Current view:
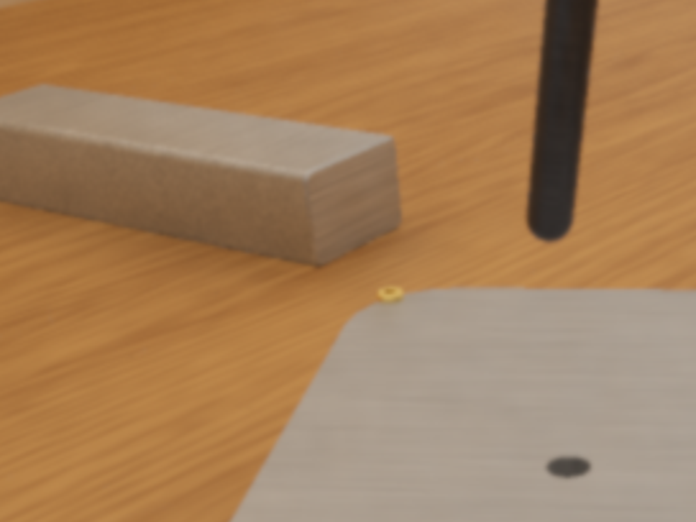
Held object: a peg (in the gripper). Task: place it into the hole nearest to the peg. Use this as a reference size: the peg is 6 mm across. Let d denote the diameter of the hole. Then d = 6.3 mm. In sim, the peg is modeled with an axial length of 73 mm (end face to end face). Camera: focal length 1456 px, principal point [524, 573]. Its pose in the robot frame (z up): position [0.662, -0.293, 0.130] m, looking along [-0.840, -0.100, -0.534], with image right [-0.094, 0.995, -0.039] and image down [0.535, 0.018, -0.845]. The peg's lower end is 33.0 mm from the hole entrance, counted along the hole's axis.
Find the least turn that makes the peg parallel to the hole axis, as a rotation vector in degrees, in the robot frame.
[8, -10, 0]

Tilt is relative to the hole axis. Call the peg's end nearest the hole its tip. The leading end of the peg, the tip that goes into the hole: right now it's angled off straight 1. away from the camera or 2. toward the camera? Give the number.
1

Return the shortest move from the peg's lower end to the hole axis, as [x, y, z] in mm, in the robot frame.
[-1.6, 1.8, 0.0]

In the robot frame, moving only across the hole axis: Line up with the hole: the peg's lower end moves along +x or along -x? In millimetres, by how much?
-x, 1.6 mm

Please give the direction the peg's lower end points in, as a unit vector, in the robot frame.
[-0.18, -0.13, -0.97]

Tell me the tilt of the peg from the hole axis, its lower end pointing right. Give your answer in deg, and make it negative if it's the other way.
-7

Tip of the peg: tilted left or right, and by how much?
Left by 7°

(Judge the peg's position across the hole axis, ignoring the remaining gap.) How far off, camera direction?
1.4 mm too close to the camera.

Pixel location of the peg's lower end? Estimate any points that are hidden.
[547, 238]

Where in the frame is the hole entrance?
[568, 466]

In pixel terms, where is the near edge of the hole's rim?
[568, 477]

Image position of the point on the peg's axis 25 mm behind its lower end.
[567, 43]

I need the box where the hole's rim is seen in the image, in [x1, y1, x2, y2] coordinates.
[545, 456, 591, 477]

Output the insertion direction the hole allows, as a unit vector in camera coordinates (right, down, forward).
[0.04, 0.84, 0.53]

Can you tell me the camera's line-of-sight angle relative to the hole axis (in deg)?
62 deg

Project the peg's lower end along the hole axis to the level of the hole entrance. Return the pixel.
[554, 472]

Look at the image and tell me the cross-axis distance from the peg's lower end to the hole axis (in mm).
2.4 mm

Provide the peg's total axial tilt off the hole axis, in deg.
13 deg
